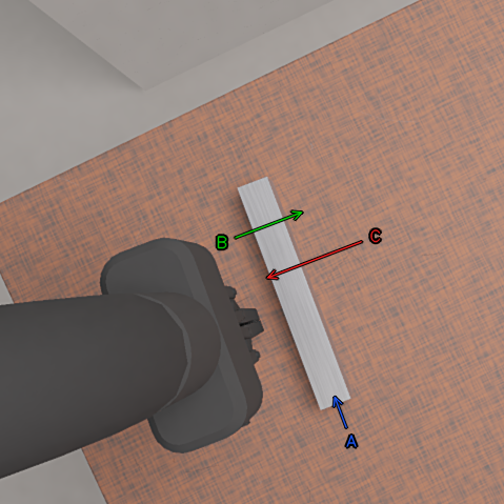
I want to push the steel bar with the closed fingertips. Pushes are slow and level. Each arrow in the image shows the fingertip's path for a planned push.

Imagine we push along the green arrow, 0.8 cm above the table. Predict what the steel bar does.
It slides, and turns clockwise by about 25° (seen from above).
